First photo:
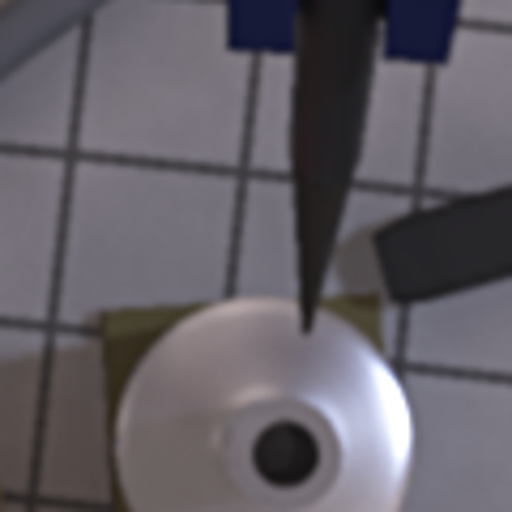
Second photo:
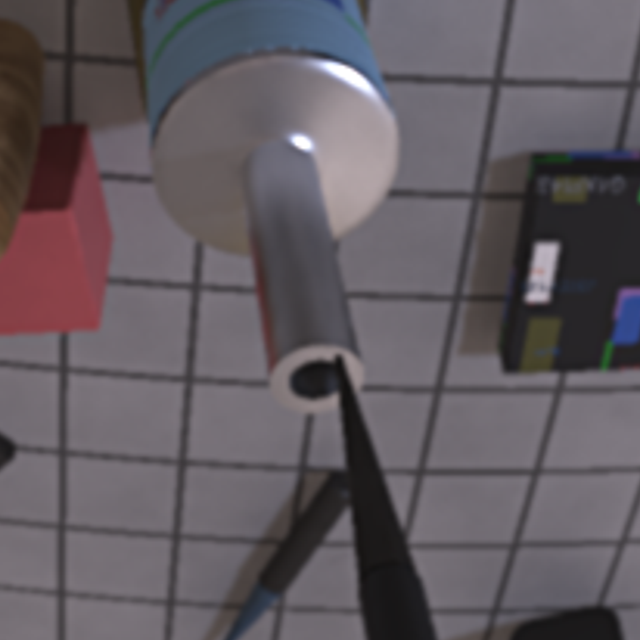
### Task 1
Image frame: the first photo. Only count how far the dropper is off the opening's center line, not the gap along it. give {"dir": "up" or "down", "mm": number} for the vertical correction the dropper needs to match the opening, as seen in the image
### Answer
{"dir": "down", "mm": 14.2}
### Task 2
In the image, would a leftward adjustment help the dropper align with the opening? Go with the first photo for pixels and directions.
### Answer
Yes
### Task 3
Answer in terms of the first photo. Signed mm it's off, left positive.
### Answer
-1.6 mm
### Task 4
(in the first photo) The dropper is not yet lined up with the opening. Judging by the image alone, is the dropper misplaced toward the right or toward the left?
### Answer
Toward the right
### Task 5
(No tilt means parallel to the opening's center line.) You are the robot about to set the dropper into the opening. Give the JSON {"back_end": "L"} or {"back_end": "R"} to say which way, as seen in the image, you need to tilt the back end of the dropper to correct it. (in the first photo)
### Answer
{"back_end": "R"}
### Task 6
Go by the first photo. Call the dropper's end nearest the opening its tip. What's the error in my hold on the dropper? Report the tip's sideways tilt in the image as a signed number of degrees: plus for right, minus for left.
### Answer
2°
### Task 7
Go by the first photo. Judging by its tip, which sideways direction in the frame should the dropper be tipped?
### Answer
Left
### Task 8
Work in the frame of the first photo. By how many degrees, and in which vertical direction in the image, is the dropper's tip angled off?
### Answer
15° down
